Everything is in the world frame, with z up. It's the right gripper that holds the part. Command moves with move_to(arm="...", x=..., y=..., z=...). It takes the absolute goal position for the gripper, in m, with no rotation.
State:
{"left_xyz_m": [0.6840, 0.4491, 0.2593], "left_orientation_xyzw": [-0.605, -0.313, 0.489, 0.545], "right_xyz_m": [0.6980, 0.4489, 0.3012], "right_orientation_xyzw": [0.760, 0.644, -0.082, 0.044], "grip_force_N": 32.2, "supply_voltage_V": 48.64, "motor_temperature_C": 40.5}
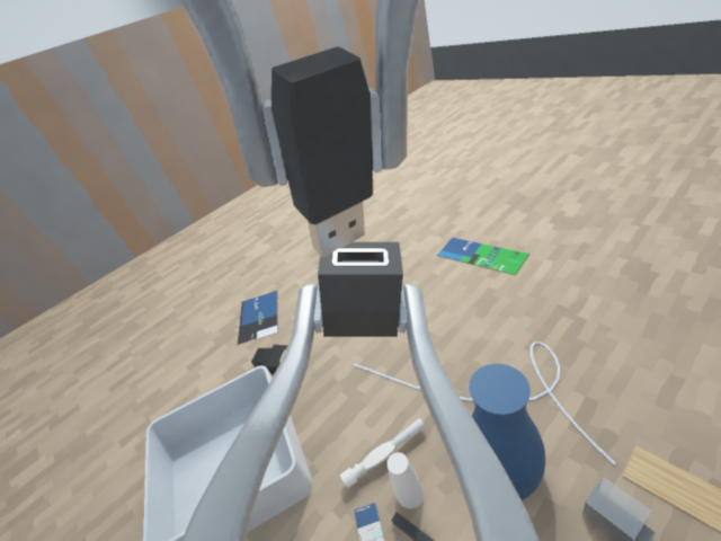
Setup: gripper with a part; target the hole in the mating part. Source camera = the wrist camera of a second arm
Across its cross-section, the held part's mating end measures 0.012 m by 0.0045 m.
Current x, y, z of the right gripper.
[0.6980, 0.4489, 0.3012]
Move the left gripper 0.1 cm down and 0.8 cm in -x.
move_to(arm="left", x=0.6760, y=0.4491, z=0.2583)
